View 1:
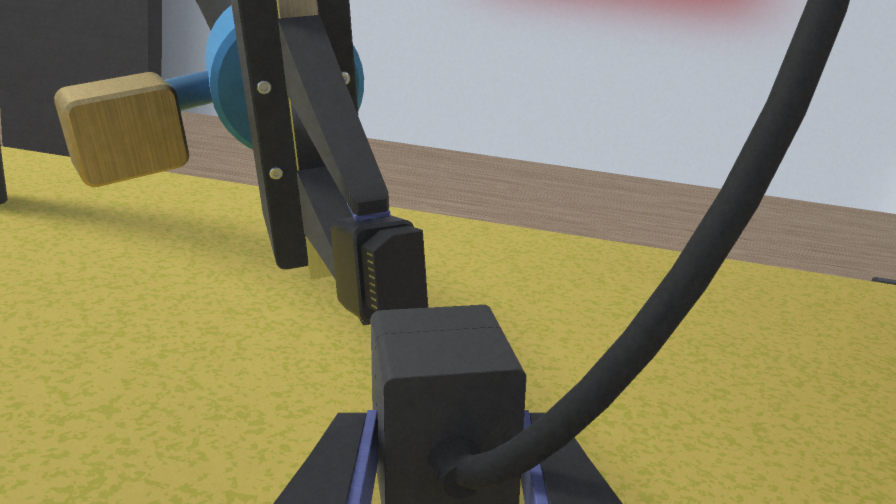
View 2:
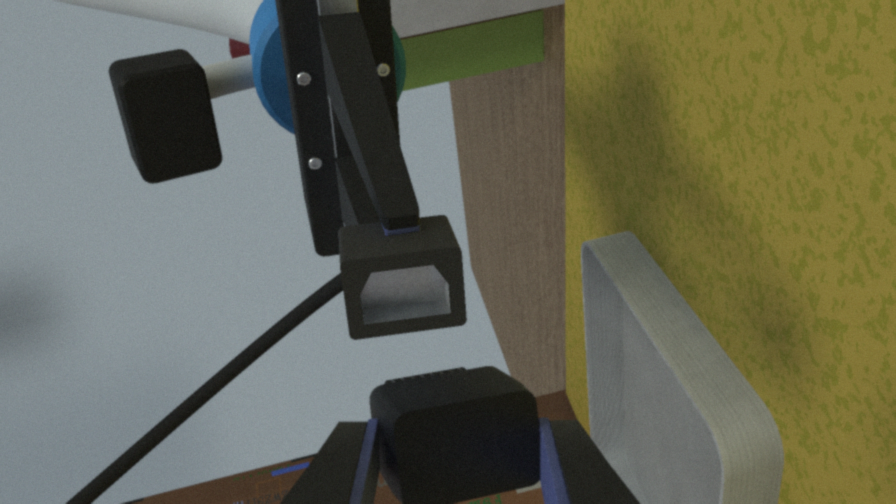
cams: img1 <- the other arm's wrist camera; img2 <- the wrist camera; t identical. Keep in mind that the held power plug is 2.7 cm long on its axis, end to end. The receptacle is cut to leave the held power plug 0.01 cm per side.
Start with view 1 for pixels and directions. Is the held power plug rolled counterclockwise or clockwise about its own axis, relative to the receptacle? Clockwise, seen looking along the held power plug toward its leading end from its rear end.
clockwise
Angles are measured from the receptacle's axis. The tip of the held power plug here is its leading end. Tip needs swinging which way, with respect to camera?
Away from the camera.
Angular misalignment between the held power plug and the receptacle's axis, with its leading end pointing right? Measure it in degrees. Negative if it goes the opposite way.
+19
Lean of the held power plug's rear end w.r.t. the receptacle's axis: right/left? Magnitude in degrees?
left, 19°
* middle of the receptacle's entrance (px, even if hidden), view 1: (431, 381)
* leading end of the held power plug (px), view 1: (401, 277)
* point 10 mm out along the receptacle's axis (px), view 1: (423, 356)
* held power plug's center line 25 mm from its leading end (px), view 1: (363, 260)
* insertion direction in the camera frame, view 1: [0.17, 0.35, -0.92]
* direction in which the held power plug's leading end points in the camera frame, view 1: [0.46, 0.16, -0.88]
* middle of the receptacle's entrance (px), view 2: (405, 294)
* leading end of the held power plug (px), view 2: (428, 408)
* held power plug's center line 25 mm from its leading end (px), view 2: (467, 447)
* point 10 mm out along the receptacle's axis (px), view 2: (408, 312)
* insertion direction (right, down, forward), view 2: [-0.14, -0.37, 0.92]
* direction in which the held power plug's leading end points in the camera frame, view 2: [-0.27, -0.06, 0.96]
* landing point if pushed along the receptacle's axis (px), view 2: (404, 295)
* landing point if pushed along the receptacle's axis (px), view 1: (433, 380)
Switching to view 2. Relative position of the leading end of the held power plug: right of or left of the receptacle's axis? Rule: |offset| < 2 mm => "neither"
neither
